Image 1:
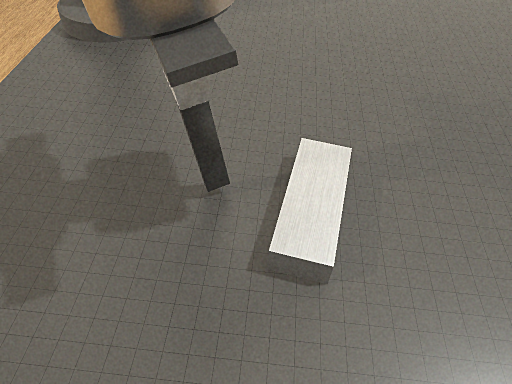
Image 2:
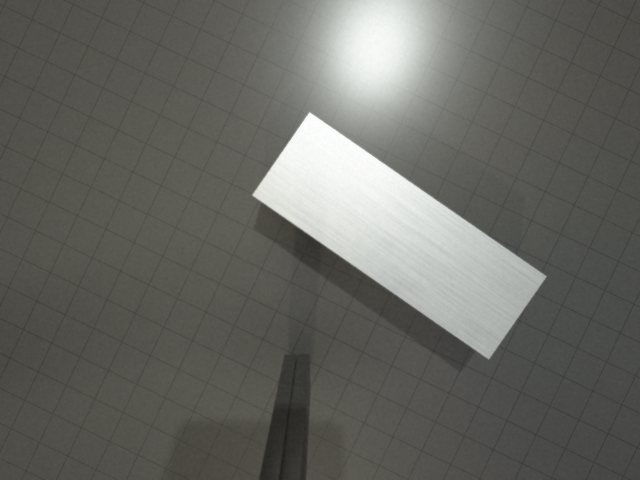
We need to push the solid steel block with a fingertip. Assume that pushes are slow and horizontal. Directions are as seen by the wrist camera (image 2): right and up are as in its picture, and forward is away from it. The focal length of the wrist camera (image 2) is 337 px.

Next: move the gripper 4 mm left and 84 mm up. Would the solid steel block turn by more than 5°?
Yes.

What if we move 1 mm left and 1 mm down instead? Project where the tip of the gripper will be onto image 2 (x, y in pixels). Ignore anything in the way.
(295, 373)

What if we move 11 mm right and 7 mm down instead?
(328, 391)
